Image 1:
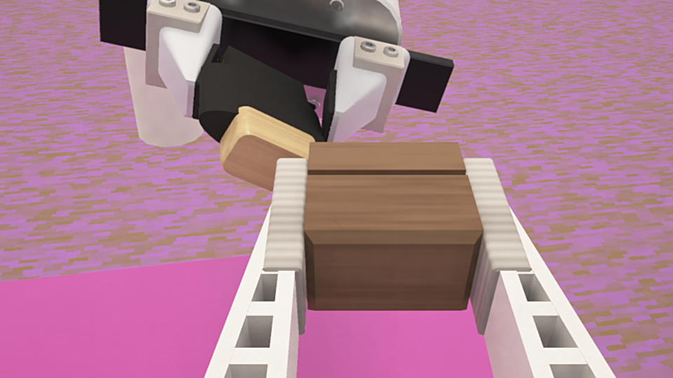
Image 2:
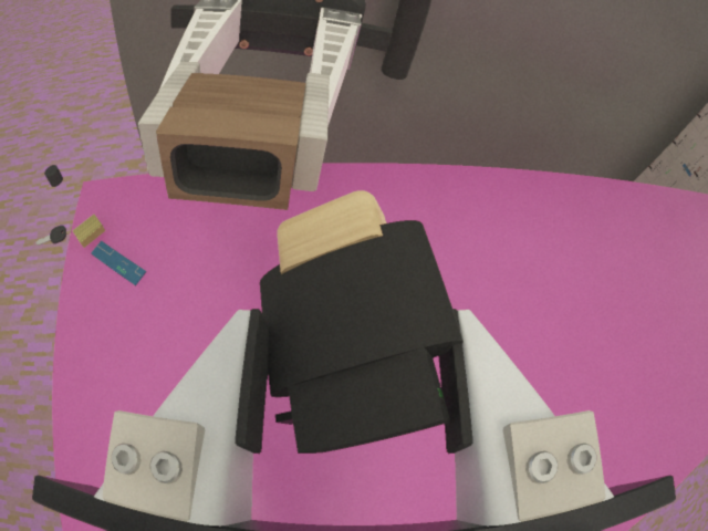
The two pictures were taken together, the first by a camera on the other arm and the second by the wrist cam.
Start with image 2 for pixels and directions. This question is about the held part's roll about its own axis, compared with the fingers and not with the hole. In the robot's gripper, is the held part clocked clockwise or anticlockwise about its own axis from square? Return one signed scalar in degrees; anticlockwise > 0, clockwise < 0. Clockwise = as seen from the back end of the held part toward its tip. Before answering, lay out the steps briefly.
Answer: Across its tip, its midline runs from (287, 238) to (375, 203)
Square in the fingers, that would run from (282, 229) to (378, 214)
So it's rolled about 21° anticlockwise
So: 21
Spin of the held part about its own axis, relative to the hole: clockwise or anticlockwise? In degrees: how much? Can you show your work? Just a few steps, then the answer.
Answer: Across its tip, its midline runs from (287, 238) to (375, 203)
Matched to the hole, that would run from (281, 222) to (376, 221)
So it's rolled about 34° anticlockwise
So: anticlockwise, 34 degrees
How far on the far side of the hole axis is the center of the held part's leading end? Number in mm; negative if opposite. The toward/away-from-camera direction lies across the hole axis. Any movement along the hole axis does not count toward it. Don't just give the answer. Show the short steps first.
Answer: Image 2: tip at (330, 221), hole at (225, 173)
Image 1: tip at (272, 168), hole at (381, 180)
Let g be the gap along the axis, d the offset away from image 2's camera, and s the offset to the right in image 2
s ≈ 28.5 mm
In image 2 it looks 4.1 mm out along the axis: 0.7 g + 0.7 d - 0.15 s = 4.1
In image 1 it looks 6.2 mm out along the axis: 0.61 g - 0.79 d + 0.07 s = 6.2
Solving: g = 9.8 mm, d = 2.2 mm
So: 2.2
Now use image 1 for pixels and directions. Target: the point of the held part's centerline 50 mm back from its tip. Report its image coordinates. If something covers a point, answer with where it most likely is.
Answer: (260, 81)
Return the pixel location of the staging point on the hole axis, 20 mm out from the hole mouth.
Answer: (376, 136)
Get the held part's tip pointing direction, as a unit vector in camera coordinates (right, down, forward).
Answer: [0.17, 0.61, -0.78]
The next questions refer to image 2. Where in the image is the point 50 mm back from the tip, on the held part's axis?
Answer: (372, 424)
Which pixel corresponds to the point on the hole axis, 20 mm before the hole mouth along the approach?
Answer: (208, 233)
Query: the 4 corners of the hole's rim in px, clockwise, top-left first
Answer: (171, 145), (279, 155), (274, 200), (178, 190)
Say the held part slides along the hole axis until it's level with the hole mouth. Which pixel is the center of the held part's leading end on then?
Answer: (330, 194)
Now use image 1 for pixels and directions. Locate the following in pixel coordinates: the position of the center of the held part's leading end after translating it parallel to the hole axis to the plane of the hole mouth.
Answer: (269, 190)
